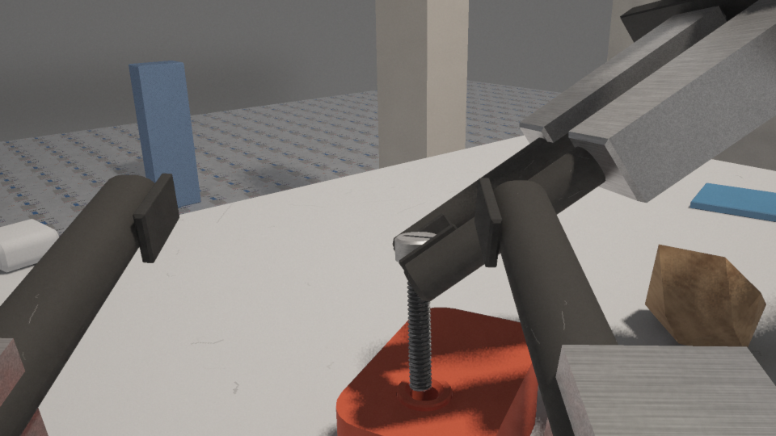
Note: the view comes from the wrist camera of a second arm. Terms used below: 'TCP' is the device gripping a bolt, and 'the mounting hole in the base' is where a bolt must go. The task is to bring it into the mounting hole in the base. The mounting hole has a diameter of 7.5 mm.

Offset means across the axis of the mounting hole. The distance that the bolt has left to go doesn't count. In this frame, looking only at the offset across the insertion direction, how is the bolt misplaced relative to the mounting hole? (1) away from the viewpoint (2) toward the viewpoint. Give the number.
2
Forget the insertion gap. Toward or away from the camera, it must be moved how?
Away from the camera
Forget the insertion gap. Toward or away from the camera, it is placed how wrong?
Too much toward the camera
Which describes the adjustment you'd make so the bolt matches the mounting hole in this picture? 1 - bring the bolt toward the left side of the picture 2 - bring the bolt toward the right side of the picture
2
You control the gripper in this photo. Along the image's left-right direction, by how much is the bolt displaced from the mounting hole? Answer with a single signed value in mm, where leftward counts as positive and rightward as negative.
+1 mm
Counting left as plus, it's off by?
1 mm
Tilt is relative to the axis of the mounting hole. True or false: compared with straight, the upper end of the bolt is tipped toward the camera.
False
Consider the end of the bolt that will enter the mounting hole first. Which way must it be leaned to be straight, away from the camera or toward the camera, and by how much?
Away from the camera, 8°
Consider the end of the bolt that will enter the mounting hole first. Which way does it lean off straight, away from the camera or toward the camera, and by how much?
Toward the camera, 8°
